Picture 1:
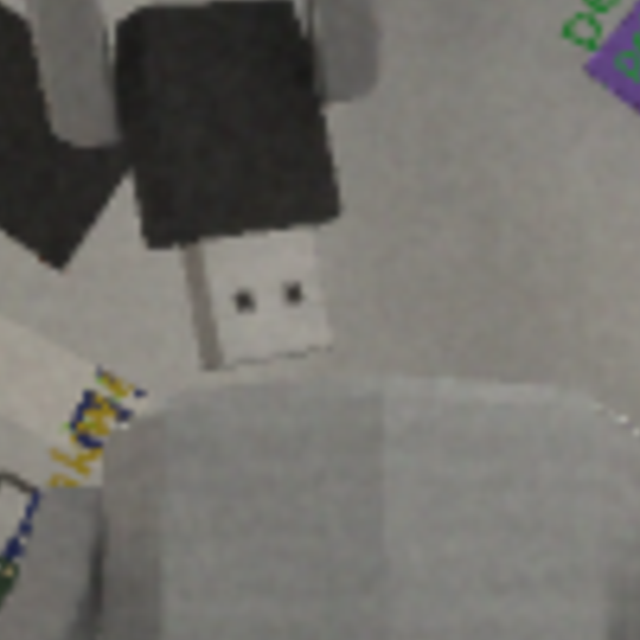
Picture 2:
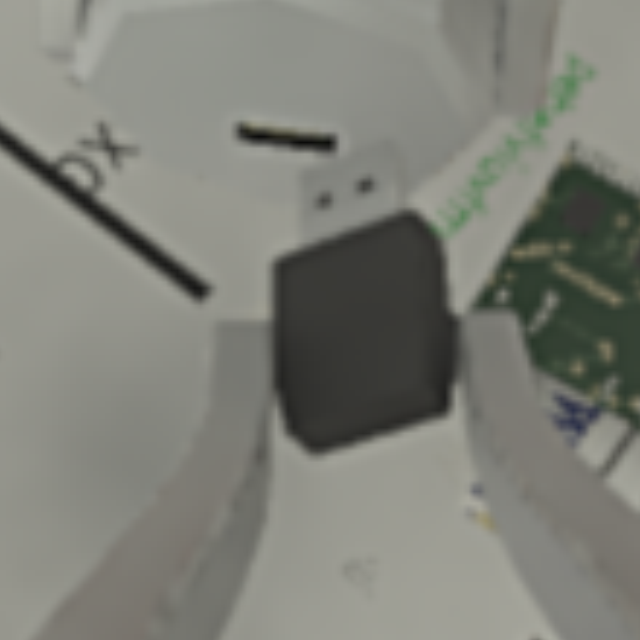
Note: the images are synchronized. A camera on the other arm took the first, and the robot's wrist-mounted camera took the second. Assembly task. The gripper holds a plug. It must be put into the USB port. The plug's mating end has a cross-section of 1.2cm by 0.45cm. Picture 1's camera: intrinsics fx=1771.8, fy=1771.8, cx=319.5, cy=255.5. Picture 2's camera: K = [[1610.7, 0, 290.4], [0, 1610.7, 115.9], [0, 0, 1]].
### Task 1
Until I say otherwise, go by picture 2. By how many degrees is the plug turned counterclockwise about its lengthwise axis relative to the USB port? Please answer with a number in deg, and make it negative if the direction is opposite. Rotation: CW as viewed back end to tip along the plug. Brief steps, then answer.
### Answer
Across its tip, its midline runs from (306, 182) to (399, 147)
Matched to the USB port, that would run from (299, 166) to (405, 164)
So it's rolled about 30° counterclockwise
Final answer: +30
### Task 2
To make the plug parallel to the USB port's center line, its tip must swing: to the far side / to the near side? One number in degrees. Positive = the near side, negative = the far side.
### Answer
+11
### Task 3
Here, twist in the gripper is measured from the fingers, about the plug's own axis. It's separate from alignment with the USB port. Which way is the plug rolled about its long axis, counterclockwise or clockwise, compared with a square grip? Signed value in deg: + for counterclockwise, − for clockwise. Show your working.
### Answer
Across its tip, its midline runs from (306, 182) to (399, 147)
Square in the fingers, that would run from (299, 167) to (405, 163)
So it's rolled about 28° counterclockwise
Final answer: +28
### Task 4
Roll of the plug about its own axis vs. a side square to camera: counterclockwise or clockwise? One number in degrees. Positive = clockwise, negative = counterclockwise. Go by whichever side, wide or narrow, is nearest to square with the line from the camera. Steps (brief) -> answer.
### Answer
Across its tip, its midline runs from (306, 182) to (399, 147)
Square to the camera, that would run from (299, 168) to (405, 162)
So it's rolled about 26° counterclockwise
Final answer: -26
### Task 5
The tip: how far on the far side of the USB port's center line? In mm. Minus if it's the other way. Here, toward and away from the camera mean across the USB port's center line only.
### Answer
-6.0
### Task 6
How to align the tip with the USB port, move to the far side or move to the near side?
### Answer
Far side
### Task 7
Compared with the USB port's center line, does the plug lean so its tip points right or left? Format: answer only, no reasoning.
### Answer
Left
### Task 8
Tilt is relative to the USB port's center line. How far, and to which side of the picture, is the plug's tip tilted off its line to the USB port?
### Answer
9° to the left
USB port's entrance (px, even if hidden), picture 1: (359, 427)
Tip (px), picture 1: (268, 360)
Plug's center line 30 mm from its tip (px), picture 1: (211, 48)
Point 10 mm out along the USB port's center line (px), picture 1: (358, 325)
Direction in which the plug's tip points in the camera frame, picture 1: [0.18, 0.98, -0.06]
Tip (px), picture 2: (352, 165)
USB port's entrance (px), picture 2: (287, 138)
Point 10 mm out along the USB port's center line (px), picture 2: (273, 211)
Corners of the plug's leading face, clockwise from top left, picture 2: (296, 172), (389, 136), (408, 158), (316, 193)
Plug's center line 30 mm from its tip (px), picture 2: (365, 390)
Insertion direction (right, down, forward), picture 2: [0.16, -0.84, 0.52]
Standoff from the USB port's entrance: 5.5 mm
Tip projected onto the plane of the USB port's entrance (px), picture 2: (359, 124)
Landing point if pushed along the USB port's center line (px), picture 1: (268, 418)
